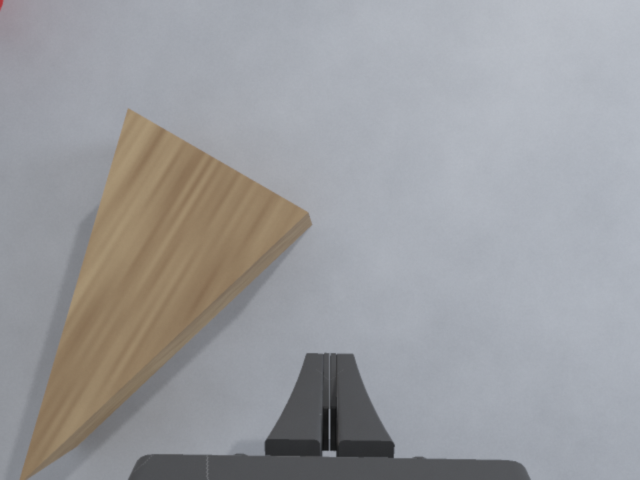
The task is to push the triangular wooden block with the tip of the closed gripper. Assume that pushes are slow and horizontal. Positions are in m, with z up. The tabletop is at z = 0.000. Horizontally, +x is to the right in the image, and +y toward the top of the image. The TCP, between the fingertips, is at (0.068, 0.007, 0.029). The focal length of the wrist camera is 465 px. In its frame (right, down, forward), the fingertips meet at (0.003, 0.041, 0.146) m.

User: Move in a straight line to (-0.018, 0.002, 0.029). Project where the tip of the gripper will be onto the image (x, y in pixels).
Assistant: (58, 385)

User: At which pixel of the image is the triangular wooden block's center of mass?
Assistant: (170, 266)

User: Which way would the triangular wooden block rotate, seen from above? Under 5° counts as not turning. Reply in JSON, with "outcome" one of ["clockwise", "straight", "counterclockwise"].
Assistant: {"outcome": "clockwise"}

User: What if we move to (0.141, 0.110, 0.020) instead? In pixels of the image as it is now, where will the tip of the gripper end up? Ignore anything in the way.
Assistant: (538, 64)

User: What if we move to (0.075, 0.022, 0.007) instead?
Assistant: (350, 318)

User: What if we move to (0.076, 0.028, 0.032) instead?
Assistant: (355, 304)
